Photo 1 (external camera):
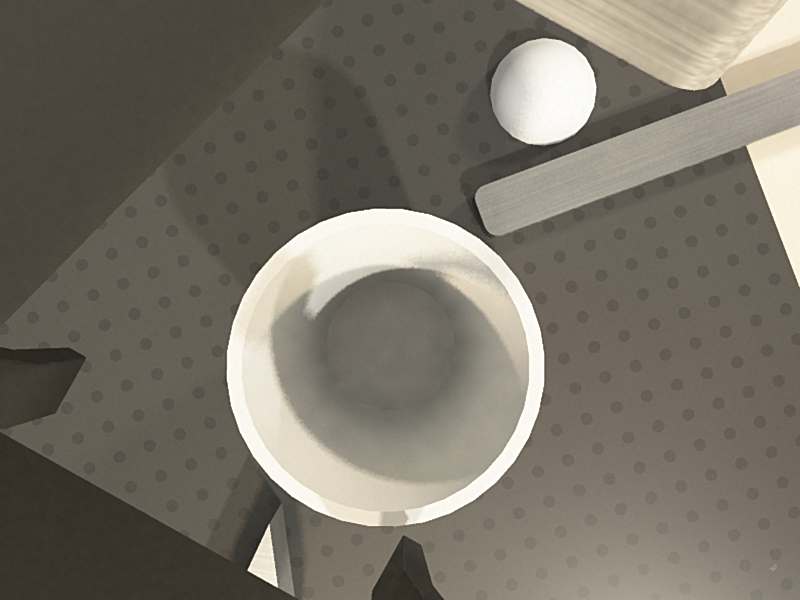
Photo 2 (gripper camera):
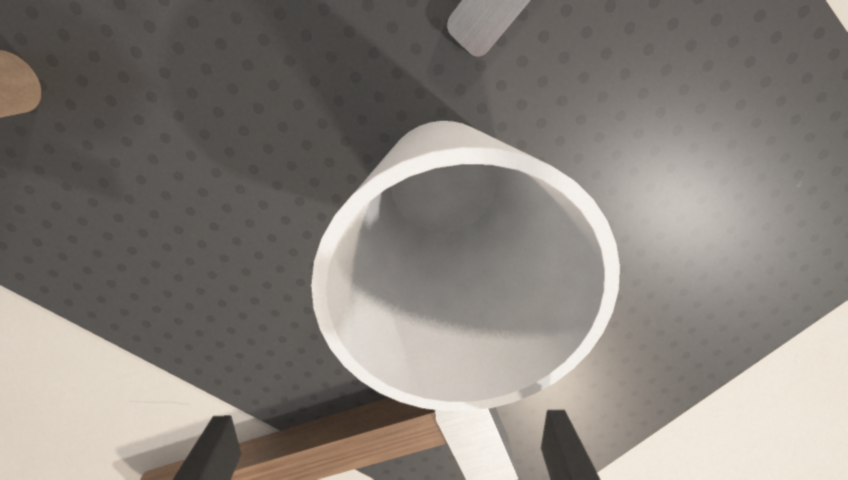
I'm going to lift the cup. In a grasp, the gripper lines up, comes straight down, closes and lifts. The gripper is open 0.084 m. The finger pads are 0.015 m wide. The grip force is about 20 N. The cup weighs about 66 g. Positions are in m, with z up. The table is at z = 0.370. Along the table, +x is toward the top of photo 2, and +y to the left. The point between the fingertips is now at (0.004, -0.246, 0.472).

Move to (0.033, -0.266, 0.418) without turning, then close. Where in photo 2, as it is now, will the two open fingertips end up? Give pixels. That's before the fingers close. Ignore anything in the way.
(334, 250) and (568, 247)

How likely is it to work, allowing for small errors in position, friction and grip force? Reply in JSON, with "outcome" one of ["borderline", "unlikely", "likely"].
{"outcome": "likely"}

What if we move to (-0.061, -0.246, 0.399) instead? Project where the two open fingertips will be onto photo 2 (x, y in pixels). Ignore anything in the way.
(315, 405) and (488, 402)

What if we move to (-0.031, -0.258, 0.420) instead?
(327, 391) and (529, 387)

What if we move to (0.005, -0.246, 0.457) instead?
(253, 391) and (530, 386)

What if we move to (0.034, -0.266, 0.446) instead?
(318, 288) and (600, 285)
